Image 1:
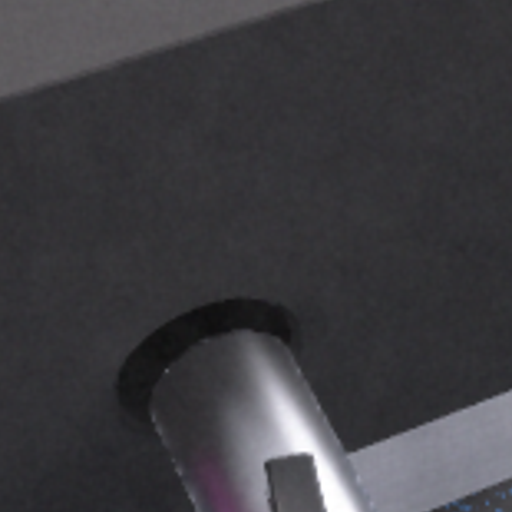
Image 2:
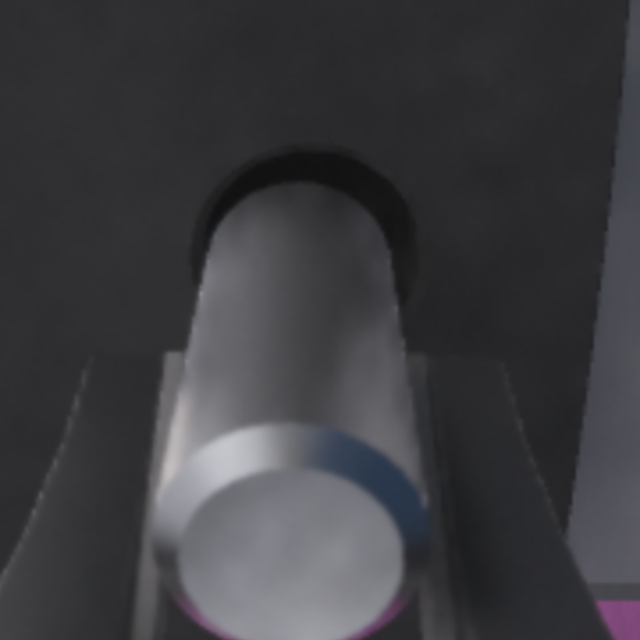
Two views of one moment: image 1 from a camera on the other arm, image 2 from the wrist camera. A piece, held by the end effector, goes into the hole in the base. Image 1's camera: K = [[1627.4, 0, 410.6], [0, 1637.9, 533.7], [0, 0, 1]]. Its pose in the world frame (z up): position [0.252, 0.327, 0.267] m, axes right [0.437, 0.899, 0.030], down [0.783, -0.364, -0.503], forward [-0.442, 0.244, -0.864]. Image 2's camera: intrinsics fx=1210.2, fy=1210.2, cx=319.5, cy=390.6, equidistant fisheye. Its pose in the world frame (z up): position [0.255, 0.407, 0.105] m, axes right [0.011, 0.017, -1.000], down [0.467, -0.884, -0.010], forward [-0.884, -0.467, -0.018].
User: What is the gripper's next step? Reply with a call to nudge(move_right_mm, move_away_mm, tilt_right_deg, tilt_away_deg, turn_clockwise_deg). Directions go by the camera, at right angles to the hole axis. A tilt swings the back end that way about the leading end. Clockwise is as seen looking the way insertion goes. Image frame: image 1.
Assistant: nudge(-0.6, 1.2, 0, 0, 0)
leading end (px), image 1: (215, 373)
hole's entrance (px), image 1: (208, 370)
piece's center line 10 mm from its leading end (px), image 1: (247, 435)
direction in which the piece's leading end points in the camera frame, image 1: [-0.44, -0.78, 0.45]
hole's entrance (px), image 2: (311, 259)
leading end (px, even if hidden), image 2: (299, 261)
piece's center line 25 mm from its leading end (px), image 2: (295, 372)
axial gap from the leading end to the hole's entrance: 2 mm
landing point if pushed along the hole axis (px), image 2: (299, 256)
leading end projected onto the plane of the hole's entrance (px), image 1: (210, 363)
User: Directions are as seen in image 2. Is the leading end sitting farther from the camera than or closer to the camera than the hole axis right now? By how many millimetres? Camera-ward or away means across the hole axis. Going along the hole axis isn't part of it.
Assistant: 0 mm
